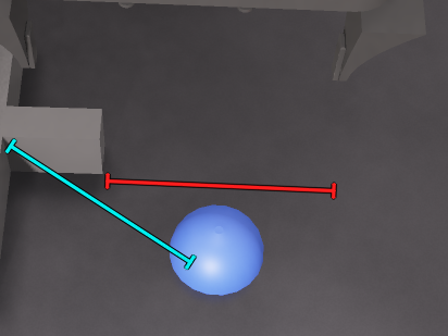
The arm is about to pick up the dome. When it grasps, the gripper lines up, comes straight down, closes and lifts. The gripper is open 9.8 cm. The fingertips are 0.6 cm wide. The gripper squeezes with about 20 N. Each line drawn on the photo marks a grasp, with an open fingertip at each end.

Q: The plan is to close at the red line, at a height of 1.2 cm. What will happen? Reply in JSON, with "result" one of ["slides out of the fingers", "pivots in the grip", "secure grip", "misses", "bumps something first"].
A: {"result": "misses"}
